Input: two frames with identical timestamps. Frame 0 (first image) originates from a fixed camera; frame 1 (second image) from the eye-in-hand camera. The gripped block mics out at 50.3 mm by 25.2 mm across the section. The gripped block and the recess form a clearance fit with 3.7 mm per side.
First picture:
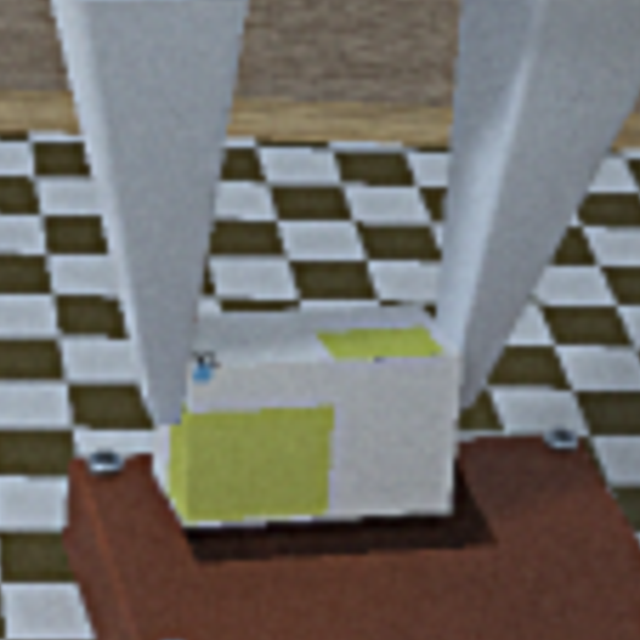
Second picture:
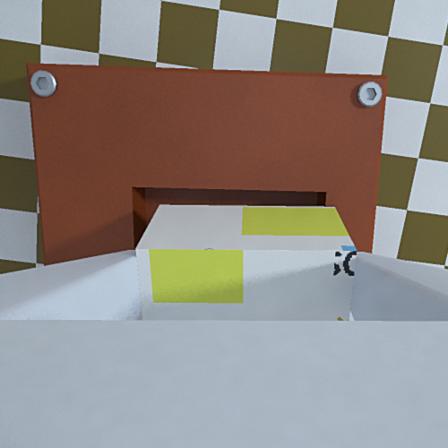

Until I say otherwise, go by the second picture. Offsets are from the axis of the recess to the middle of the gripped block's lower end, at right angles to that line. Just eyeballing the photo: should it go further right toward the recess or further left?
It should go further left.

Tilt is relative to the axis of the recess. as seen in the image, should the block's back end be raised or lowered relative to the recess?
it should be raised.
